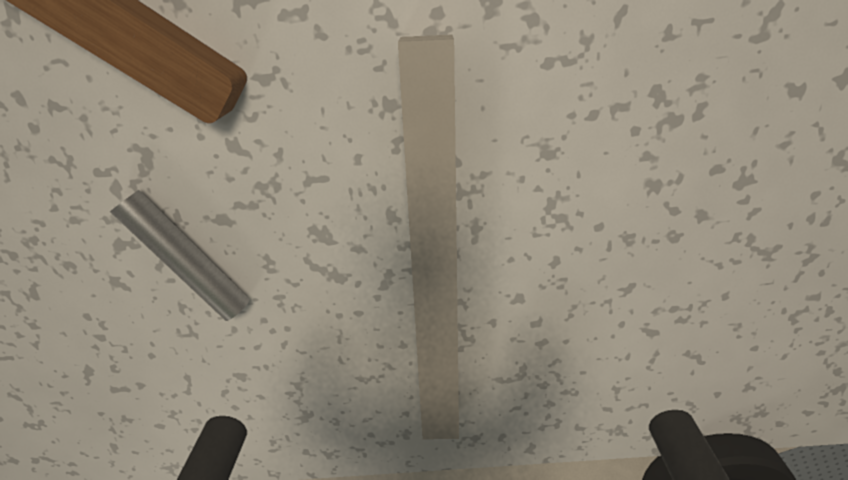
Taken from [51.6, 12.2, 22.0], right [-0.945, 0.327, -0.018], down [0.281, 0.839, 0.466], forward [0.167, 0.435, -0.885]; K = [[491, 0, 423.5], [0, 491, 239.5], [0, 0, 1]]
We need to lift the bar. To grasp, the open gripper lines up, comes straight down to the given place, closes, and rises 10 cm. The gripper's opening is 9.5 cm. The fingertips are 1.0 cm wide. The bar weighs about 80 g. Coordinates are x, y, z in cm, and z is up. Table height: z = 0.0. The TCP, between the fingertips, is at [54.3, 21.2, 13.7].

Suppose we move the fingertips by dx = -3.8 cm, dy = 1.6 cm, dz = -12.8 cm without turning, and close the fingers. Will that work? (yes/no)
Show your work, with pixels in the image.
Open fingertips: [425, 215] and [630, 210]
Their height above the table: 0.9 cm
Way in: a finger hits the bar at [408, 216].
Answer: no

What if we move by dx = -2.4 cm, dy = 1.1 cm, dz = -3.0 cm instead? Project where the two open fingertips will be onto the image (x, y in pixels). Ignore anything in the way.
[371, 357] and [698, 351]

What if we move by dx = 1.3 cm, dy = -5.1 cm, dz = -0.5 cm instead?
[80, 257] and [542, 246]
